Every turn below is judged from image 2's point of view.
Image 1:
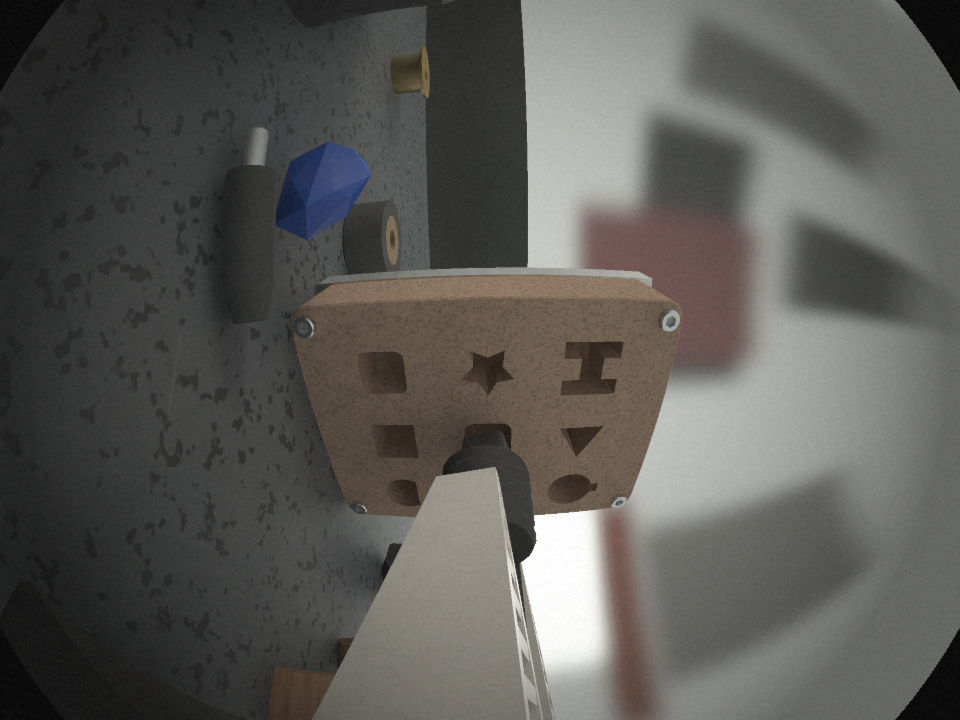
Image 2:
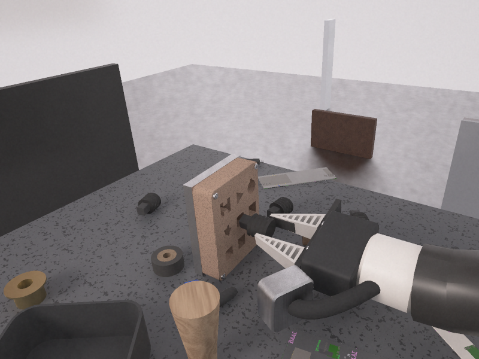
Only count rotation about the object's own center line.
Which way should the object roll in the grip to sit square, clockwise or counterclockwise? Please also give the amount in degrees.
5° clockwise
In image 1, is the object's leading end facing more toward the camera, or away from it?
away
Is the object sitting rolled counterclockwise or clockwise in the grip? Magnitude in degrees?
5° counterclockwise
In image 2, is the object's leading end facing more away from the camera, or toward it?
away
